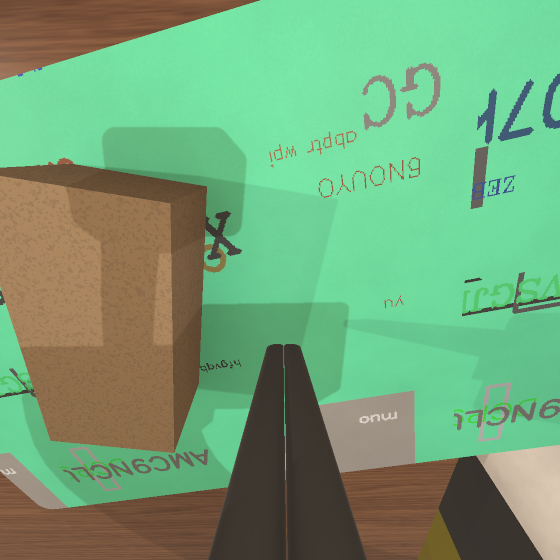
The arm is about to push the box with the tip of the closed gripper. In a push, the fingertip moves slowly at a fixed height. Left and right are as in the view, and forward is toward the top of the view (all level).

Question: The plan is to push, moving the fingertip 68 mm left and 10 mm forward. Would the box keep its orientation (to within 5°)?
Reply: Yes
